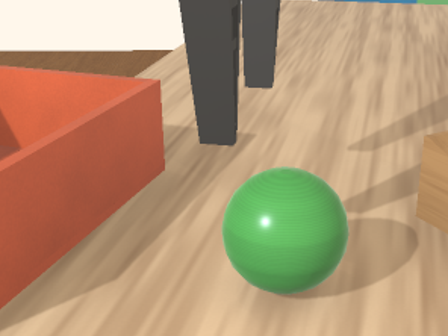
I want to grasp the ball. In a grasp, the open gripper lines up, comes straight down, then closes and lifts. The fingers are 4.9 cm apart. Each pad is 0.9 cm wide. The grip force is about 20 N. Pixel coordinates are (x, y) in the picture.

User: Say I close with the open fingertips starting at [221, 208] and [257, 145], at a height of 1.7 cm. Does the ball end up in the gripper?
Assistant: No
